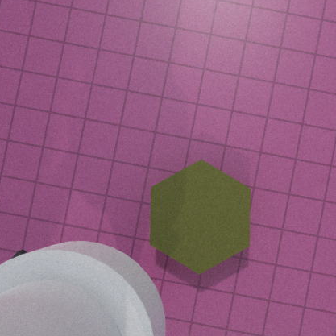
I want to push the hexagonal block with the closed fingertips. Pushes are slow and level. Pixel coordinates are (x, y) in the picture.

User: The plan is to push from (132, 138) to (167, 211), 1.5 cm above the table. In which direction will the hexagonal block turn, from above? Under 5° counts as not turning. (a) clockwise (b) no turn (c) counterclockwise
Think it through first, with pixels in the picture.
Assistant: In the picture, it goes mostly down.
The center of mass is at (201, 215).
The push's line passes left of the center of mass.
Pushing down, left of the center of mass, turns it counterclockwise.
Answer: c
